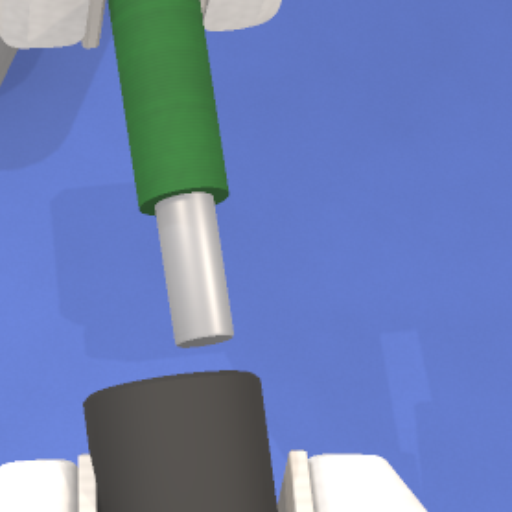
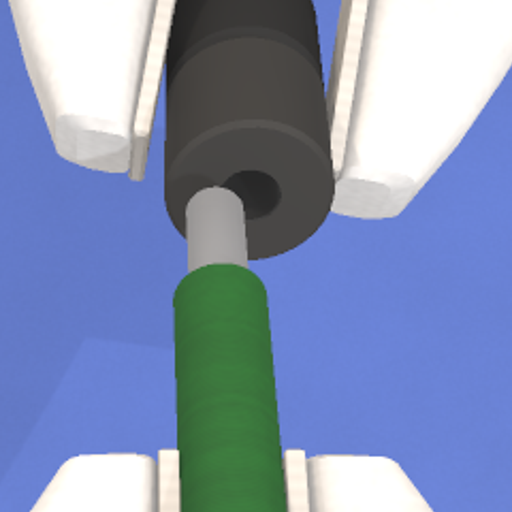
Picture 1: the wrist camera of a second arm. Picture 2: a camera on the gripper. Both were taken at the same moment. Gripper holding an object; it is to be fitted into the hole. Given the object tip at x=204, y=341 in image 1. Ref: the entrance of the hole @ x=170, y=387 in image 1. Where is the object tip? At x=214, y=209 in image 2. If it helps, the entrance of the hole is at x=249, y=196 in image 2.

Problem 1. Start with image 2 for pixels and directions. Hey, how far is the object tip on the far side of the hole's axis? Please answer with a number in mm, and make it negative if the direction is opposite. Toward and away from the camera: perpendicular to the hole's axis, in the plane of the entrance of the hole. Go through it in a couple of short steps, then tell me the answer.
Image 2: tip at x=214, y=209, hole at x=249, y=196
Image 1: tip at x=204, y=341, hole at x=170, y=387
Let g be the gap along the axis, d the offset away from image 2's camera, and s the offset to the right in image 2
s ≈ -2.6 mm
In image 2 it looks 0.8 mm out along the axis: 0.6 g + 0.8 d + 0.02 s = 0.8
In image 1 it looks 2.8 mm out along the axis: 0.99 g - 0.13 d + 0.04 s = 2.8
Solving: g = 2.8 mm, d = -1.0 mm
=> -1.0
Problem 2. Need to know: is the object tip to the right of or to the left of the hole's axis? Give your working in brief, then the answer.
Tip at x=214, y=209, hole at x=249, y=196
Gap along the axis ≈ 2.8 mm
Pushed straight in, it lands at x=213, y=186
Its miss has a component of 35.1 px to the left
Scale that way ≈ 13.51 px/mm
Offset = 35.1 / 13.51 = 2.6 mm
=> left
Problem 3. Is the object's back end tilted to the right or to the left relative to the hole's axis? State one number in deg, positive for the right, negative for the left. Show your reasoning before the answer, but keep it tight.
Tip at x=214, y=209
20 mm back along its center line: x=226, y=403
If it were straight, that would be at x=219, y=403
The difference has a component of 6.7 px to the right
At about 15.61 px/mm, that's 6.7 / 15.61 = 0.4 mm
Its back end leans asin(0.4 / 20) = 1° that way, so its tip points to the left
=> 1
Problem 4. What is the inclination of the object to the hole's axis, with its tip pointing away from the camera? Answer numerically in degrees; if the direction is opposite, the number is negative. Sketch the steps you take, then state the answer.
If it were straight, the object would be seen about 37° from end-on
It's seen about 37° from end-on
Its back end leans 37 - 37 = 0°
=> 0
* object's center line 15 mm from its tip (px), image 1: x=173, y=132
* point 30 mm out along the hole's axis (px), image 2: x=264, y=497
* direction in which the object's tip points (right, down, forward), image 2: [0.00, -0.78, 0.63]
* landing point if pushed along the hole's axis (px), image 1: x=210, y=381
